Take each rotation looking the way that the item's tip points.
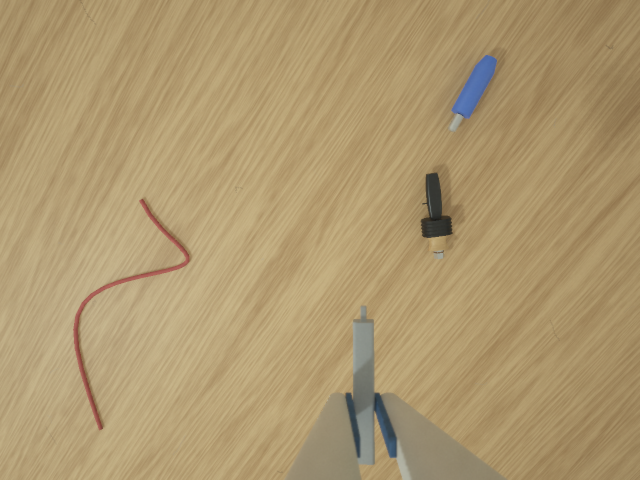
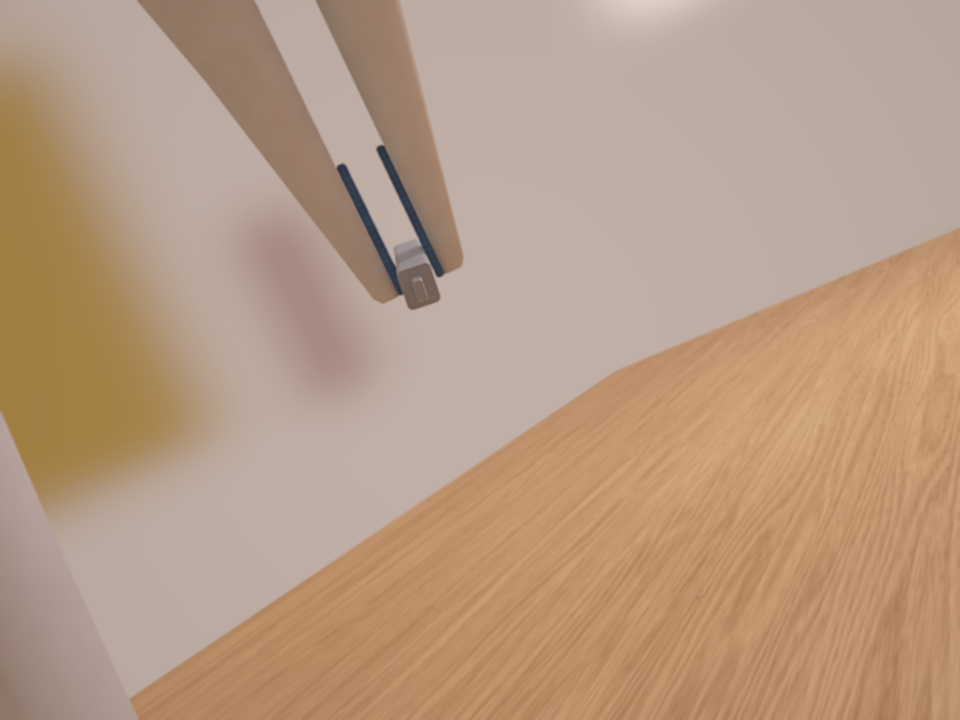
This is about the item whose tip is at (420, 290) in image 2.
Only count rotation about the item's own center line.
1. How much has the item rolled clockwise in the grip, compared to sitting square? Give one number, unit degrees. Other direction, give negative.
-7
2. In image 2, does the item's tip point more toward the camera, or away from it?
toward
